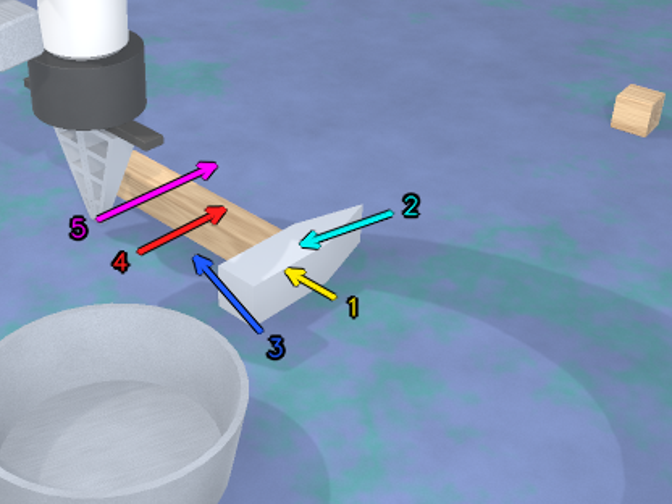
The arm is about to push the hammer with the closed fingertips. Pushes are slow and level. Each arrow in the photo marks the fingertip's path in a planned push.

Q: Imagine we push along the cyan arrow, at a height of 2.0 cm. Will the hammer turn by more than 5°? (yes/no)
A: yes
